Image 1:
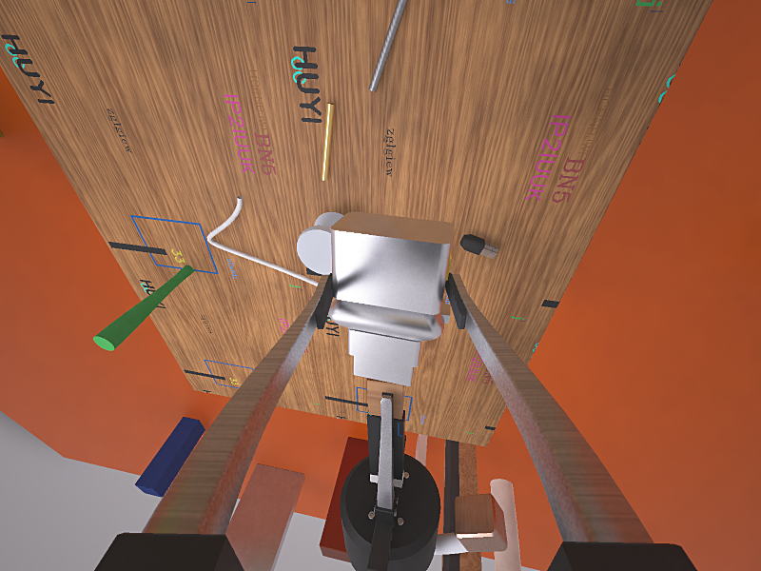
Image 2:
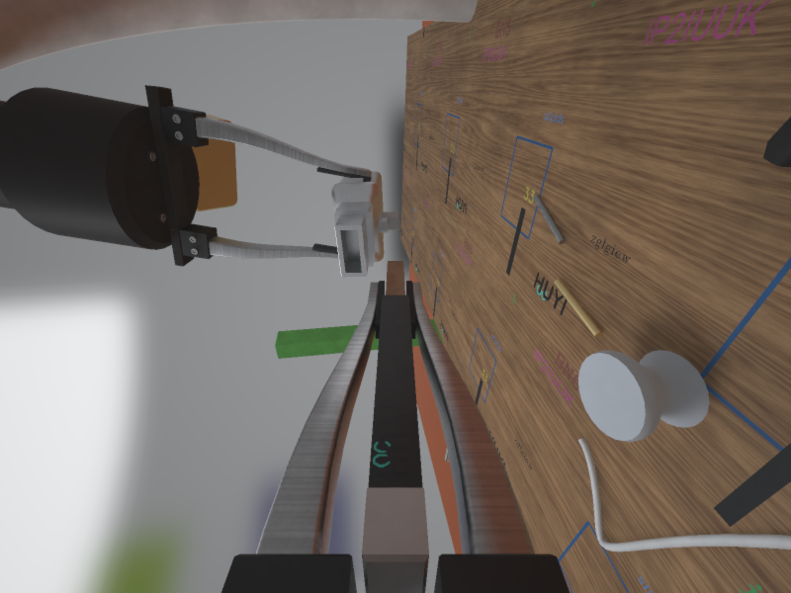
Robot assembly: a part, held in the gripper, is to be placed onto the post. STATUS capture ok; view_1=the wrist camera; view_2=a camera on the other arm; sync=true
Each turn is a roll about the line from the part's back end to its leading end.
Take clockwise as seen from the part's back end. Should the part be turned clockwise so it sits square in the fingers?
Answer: No
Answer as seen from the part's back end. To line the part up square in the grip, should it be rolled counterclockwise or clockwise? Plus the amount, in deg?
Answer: Counterclockwise, 11.6 degrees
